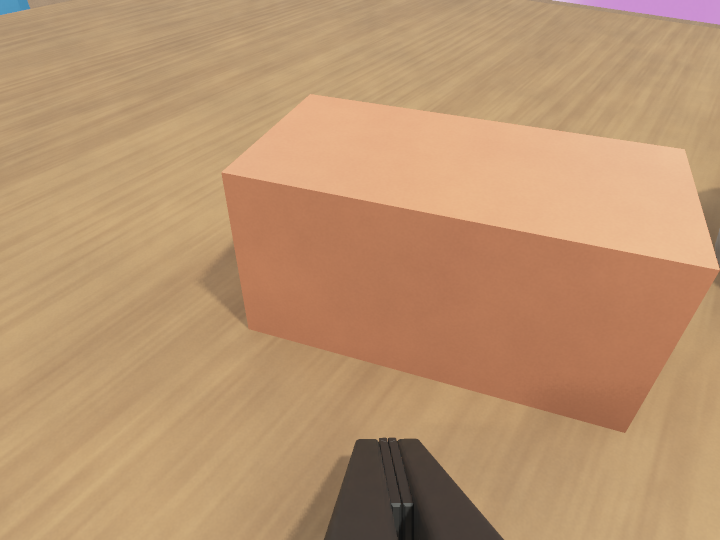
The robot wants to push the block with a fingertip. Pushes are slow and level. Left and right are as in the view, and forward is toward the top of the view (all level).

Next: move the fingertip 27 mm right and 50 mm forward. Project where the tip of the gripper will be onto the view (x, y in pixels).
[460, 319]

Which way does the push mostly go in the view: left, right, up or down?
up

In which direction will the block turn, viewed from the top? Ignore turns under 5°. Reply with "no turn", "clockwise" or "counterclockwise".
counterclockwise

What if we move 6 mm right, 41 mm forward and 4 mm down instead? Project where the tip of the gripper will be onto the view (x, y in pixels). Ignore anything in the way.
[400, 347]

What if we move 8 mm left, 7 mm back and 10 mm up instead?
[359, 457]
